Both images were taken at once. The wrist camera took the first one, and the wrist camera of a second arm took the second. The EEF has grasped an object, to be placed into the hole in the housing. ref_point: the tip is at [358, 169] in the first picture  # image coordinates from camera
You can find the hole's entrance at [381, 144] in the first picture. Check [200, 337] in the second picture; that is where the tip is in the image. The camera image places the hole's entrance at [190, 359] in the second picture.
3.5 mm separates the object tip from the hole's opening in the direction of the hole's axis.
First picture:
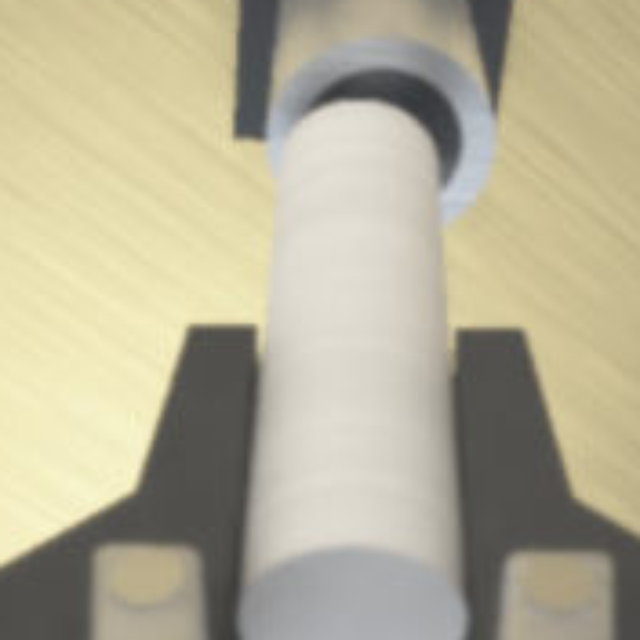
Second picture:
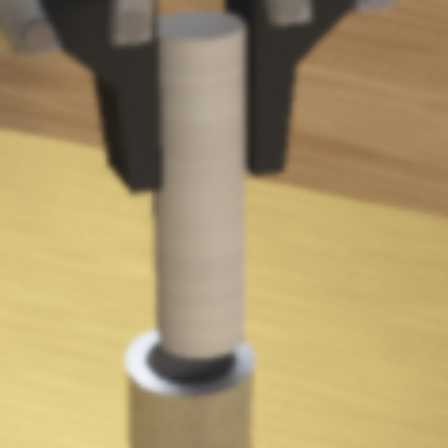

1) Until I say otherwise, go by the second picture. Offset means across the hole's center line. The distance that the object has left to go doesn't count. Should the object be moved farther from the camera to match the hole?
No
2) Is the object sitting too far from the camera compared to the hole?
Yes
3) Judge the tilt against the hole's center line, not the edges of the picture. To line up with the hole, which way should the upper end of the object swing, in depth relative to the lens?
Toward the lens
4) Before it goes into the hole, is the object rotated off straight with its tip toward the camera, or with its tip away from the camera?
It's rotated with its tip toward the camera.
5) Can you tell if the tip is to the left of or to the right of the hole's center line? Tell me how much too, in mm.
1.8 mm right
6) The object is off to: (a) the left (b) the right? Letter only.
b
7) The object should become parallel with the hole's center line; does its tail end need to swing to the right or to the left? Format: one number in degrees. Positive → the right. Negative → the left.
1
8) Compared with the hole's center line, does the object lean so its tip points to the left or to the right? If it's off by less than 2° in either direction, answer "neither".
neither
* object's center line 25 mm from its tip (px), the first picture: [356, 332]
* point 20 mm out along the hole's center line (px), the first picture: [387, 241]
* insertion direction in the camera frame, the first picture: [-0.02, -0.51, 0.86]
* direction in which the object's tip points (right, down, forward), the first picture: [0.01, -0.62, 0.78]
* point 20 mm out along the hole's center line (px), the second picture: [191, 263]
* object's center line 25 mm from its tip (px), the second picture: [198, 205]
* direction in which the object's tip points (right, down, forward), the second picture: [0.03, 0.82, 0.58]
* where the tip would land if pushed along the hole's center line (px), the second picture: [200, 353]
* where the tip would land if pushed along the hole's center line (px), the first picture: [358, 154]
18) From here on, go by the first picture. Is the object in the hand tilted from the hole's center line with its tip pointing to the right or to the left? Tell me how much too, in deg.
1° right
